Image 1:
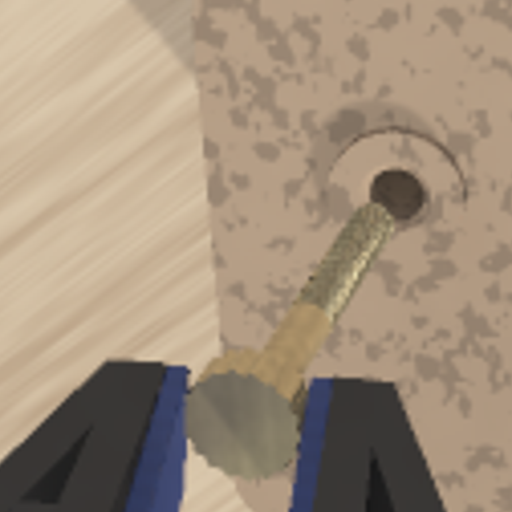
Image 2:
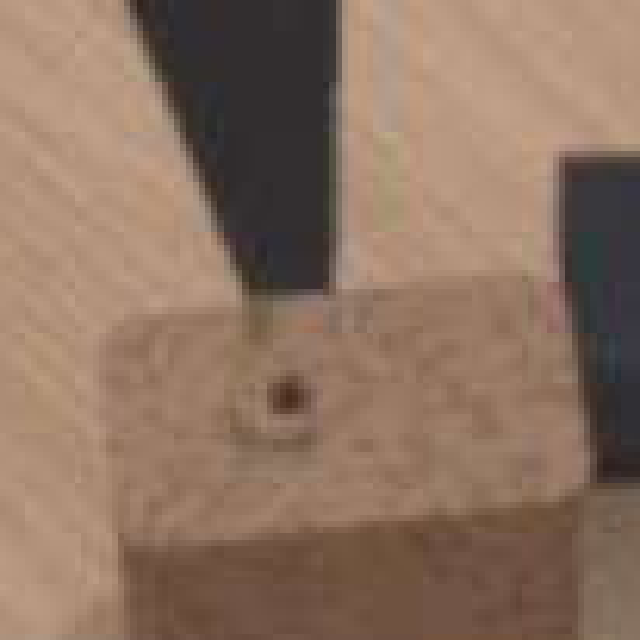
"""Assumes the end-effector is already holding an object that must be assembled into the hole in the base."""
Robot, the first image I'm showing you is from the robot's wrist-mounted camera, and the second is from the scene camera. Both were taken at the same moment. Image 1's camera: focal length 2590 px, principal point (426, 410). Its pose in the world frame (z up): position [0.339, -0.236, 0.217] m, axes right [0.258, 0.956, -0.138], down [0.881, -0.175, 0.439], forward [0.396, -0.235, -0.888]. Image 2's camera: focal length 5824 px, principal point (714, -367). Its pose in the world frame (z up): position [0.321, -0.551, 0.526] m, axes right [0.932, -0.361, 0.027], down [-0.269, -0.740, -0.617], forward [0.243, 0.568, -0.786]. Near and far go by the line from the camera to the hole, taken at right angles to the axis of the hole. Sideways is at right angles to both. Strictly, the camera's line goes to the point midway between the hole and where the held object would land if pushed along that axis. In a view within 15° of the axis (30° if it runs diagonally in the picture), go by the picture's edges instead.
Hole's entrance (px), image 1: (395, 197)
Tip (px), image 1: (373, 222)
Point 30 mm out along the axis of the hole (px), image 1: (320, 381)
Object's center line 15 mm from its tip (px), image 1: (306, 325)
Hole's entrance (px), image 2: (288, 395)
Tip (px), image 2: (258, 335)
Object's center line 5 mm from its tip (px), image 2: (259, 312)
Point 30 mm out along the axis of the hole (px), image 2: (278, 222)
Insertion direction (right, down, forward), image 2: [-0.03, 0.62, 0.79]
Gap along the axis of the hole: 0.0108 m
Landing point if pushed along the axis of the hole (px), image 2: (262, 396)
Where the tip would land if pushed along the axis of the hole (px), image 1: (397, 164)

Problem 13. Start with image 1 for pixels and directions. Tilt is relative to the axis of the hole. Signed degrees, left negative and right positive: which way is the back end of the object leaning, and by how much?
-5°

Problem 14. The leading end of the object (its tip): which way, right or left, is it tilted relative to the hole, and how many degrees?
Right, 5°

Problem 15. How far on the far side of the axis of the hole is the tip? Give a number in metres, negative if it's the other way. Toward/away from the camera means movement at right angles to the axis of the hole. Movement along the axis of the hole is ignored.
-0.0024

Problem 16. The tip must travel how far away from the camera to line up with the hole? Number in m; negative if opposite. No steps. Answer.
0.0024

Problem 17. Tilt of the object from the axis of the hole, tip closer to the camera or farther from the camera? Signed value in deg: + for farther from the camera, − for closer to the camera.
-6

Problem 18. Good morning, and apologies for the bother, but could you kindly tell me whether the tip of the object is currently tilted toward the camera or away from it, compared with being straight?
Toward

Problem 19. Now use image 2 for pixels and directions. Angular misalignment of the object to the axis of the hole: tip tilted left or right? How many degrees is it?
3 degrees left
